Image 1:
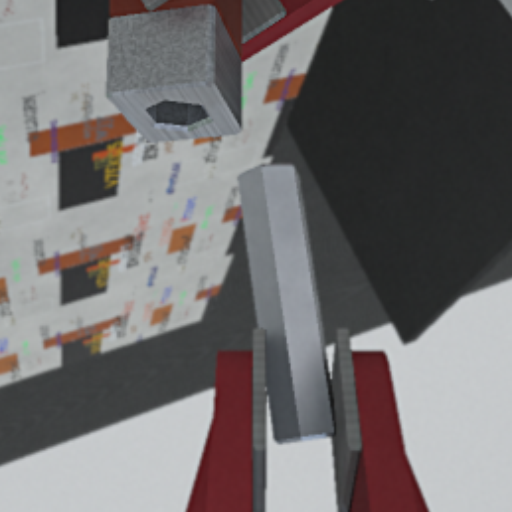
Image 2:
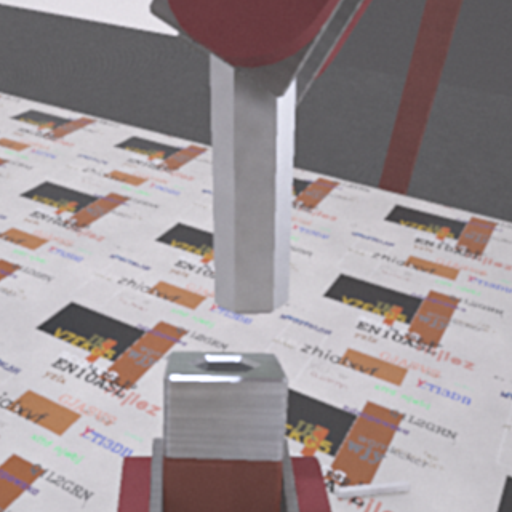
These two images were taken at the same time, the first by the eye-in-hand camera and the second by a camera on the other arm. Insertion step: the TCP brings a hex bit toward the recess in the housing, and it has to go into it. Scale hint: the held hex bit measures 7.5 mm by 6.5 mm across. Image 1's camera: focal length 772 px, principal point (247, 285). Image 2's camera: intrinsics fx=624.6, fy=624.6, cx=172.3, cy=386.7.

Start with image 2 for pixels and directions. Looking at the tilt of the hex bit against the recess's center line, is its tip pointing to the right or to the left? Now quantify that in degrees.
3° right
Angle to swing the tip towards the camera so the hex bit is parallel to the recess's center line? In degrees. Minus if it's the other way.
7
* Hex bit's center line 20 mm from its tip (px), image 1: (293, 345)
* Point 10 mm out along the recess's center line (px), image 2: (227, 283)
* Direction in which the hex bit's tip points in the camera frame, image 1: [-0.13, -0.97, 0.20]
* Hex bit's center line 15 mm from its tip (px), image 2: (252, 150)
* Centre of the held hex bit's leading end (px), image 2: (251, 306)
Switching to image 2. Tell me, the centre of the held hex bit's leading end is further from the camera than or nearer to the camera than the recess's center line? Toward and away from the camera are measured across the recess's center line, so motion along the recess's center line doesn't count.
Nearer
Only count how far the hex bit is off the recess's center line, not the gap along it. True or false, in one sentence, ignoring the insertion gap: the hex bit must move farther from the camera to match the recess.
True, it must move farther from the camera.
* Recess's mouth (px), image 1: (177, 116)
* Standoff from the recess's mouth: 9.1 mm
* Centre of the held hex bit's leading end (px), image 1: (268, 172)
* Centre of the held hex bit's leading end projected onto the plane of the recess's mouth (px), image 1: (267, 99)
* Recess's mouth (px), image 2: (224, 363)
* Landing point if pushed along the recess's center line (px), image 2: (247, 391)
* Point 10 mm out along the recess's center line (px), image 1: (175, 193)
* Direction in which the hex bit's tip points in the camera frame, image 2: [0.04, 0.92, 0.40]
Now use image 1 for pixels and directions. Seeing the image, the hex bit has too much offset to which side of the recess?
The right
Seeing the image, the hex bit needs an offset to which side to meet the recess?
The left
